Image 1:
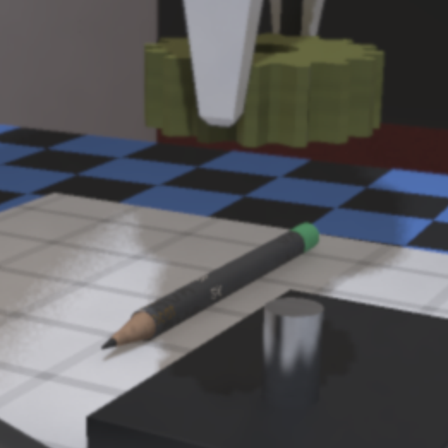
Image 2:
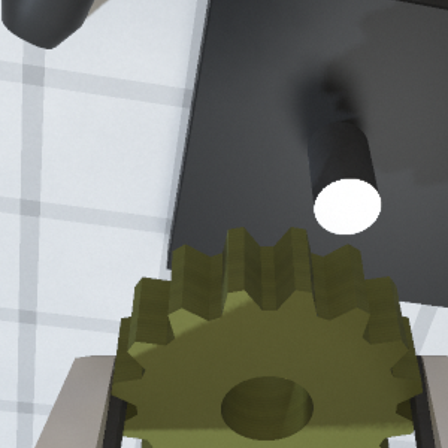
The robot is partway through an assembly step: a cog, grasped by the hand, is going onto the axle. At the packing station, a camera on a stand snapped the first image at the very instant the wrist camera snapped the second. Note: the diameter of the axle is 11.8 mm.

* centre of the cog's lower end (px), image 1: [261, 122]
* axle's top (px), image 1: [294, 307]
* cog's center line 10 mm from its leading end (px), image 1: [262, 66]
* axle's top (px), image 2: [347, 207]
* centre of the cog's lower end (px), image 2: [265, 344]
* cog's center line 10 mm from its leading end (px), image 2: [266, 393]
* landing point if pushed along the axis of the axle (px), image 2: [257, 190]
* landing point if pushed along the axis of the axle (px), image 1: [254, 330]
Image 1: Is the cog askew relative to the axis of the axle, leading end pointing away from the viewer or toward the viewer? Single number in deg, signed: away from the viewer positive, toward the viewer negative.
0
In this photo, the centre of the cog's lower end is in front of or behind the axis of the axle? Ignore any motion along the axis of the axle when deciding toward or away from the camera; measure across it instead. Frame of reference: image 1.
in front
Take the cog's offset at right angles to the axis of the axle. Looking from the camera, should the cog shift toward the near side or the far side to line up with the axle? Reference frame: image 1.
Far side
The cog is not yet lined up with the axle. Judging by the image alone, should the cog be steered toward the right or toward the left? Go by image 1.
Toward the right
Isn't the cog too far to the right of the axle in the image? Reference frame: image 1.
No
